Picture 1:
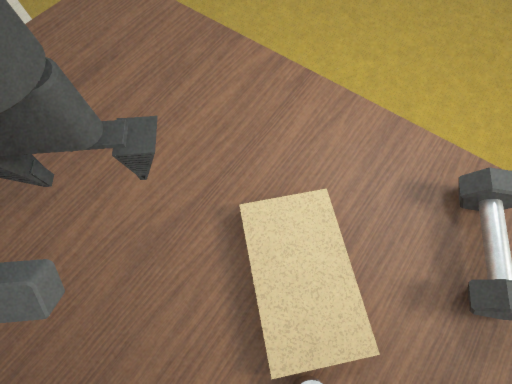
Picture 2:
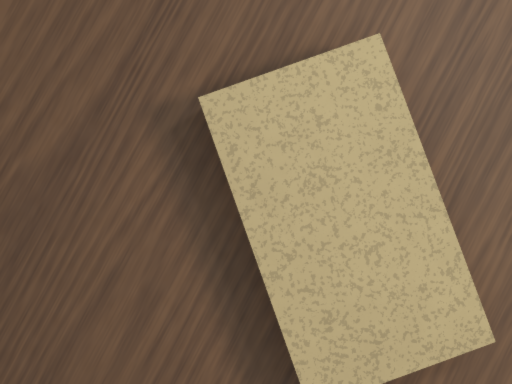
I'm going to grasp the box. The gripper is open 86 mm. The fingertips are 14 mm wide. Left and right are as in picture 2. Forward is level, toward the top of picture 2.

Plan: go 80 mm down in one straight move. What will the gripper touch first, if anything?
Nothing
